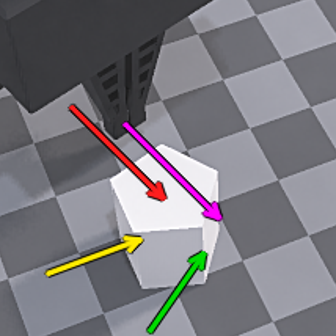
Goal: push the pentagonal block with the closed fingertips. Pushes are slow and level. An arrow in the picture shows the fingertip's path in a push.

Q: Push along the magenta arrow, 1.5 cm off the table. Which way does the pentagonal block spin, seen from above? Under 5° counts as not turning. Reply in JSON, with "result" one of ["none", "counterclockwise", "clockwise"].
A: {"result": "clockwise"}
